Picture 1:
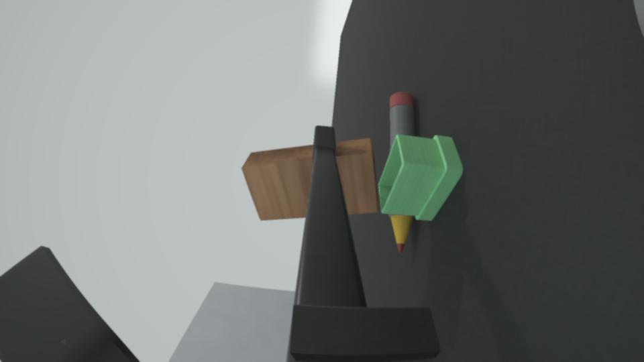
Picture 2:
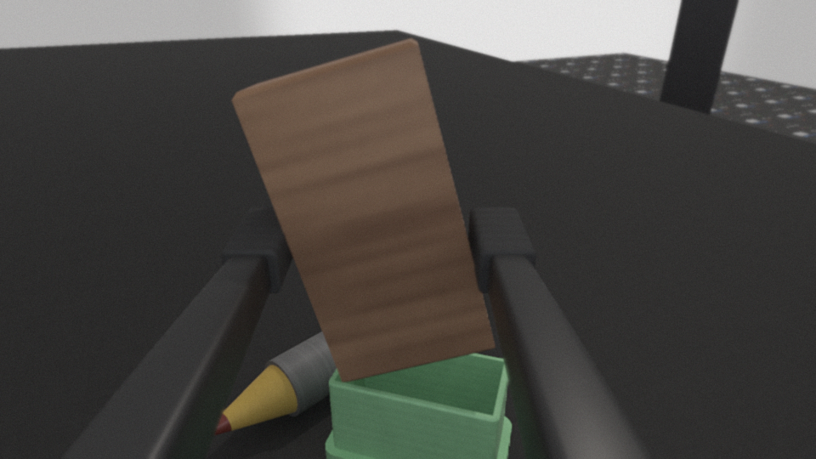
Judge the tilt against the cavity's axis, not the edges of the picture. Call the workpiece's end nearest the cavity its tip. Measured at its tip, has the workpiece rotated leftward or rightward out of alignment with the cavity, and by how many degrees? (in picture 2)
Rightward, 16°
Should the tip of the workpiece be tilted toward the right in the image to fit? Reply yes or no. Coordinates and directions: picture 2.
no
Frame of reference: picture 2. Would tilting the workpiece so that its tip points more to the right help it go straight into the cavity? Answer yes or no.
no
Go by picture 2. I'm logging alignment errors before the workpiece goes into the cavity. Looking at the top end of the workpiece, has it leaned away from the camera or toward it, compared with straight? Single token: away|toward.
away
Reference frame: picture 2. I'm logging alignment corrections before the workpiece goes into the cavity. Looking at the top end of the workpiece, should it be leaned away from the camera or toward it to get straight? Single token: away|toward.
toward
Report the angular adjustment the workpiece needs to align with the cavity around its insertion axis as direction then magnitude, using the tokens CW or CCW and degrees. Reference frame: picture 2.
CW 17
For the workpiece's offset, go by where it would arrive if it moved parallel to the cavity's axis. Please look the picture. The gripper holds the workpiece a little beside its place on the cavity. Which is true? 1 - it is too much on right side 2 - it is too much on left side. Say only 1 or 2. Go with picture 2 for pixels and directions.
2
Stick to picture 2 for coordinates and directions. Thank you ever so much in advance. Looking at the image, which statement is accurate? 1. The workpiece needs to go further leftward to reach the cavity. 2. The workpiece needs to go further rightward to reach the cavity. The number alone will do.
2
